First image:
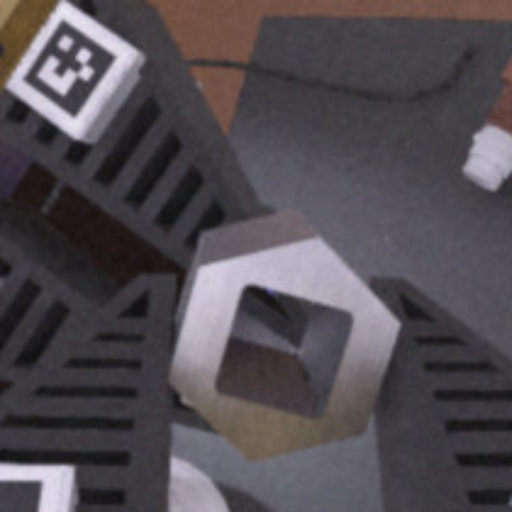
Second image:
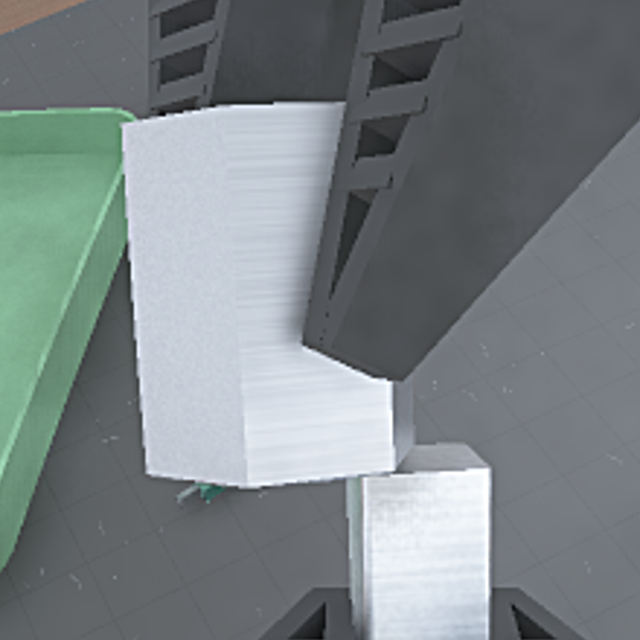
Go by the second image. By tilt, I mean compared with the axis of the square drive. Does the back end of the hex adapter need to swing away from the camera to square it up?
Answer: No
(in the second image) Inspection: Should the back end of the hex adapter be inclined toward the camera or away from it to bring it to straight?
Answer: The back end should be inclined 2° toward the camera.
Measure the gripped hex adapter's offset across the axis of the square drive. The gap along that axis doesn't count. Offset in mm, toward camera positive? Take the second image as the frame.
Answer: 3.7 mm
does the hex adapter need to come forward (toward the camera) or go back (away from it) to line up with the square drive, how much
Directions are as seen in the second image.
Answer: back, 3.7 mm
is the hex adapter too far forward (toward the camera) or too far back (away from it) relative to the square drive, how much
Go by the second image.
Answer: too far forward, 3.7 mm
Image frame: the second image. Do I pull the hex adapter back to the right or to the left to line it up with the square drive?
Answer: right
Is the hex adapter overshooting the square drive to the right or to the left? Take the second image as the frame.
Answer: left
